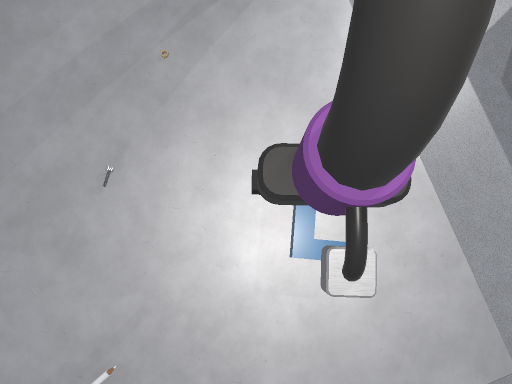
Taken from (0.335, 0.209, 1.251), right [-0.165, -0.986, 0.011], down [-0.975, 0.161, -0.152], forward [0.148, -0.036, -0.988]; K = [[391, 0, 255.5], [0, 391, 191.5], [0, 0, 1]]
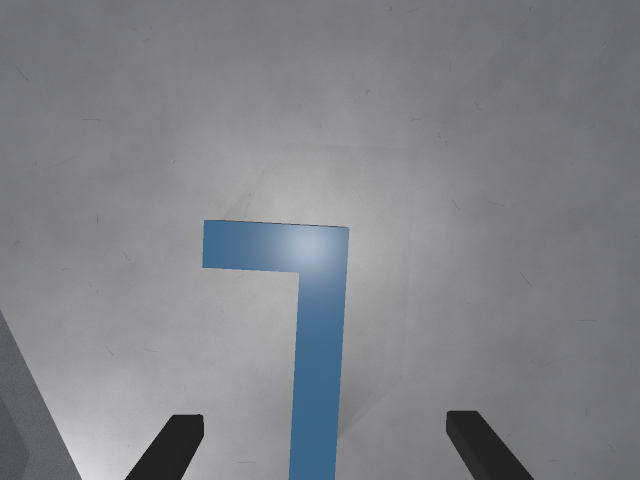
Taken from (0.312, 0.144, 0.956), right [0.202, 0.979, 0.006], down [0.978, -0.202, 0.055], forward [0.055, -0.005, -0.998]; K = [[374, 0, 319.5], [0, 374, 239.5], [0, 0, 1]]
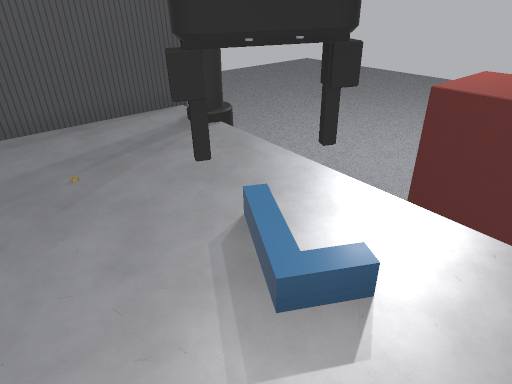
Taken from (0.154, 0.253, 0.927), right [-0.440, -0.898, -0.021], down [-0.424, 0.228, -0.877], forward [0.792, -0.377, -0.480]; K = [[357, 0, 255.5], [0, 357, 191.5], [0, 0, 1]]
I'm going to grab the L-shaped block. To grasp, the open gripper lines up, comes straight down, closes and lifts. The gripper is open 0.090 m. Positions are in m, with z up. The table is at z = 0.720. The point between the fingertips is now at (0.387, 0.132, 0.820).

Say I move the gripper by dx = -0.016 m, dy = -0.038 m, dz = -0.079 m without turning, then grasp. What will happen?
A finger hits the L-shaped block on the way in.

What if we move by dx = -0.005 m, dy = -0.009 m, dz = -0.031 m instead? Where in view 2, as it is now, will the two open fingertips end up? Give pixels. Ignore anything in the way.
(202, 380) and (399, 378)

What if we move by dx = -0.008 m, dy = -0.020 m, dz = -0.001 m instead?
(148, 412) and (387, 409)

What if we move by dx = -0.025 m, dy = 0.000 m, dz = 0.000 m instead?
(189, 360) and (432, 356)

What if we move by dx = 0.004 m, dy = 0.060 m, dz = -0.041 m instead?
(354, 360) and (540, 358)
